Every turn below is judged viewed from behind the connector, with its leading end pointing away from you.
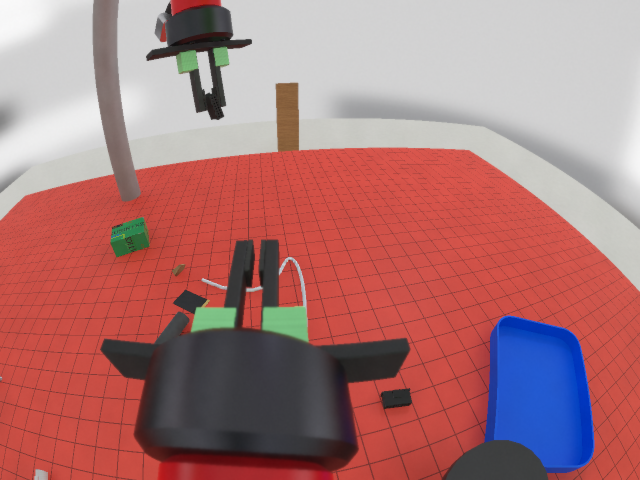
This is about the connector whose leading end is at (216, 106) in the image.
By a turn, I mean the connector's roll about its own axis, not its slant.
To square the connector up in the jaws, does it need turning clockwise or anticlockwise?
Anticlockwise
